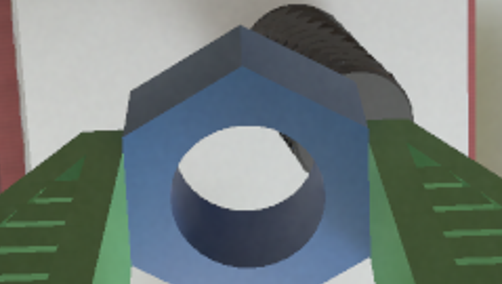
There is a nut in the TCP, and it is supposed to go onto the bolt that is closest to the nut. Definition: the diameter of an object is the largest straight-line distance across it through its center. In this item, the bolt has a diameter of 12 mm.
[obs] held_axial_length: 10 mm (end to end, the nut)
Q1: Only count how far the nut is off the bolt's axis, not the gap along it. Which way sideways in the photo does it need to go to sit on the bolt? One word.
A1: right

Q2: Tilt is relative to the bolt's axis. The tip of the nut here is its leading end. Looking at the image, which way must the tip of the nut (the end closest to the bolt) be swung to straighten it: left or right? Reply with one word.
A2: left
